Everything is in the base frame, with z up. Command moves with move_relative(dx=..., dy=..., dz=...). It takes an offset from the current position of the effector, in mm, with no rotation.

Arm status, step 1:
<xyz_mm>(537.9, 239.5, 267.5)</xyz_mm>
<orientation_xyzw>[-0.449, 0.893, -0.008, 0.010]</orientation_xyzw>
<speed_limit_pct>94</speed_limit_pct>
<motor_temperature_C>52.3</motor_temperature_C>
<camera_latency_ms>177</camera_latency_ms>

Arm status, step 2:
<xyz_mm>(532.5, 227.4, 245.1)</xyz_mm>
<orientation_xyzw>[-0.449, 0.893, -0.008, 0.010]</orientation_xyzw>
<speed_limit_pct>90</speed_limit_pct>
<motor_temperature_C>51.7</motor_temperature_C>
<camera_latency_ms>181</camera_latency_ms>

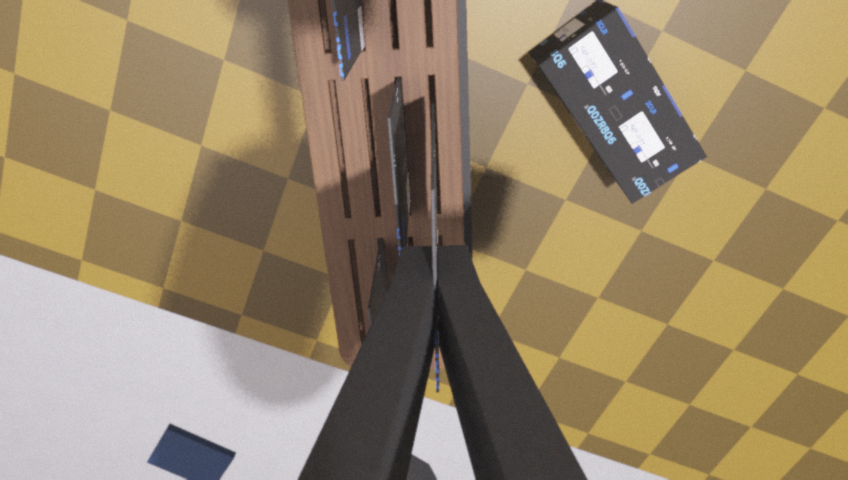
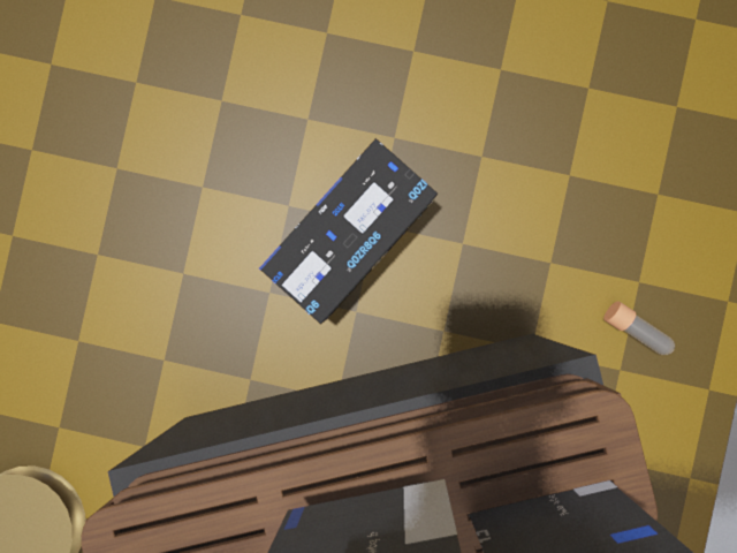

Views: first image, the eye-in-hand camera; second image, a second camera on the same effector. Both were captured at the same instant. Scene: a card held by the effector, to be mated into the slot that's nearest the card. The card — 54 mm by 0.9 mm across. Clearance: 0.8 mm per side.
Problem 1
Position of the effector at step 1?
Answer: (537.9, 239.5, 267.5)
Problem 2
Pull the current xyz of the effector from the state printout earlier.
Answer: (532.5, 227.4, 245.1)
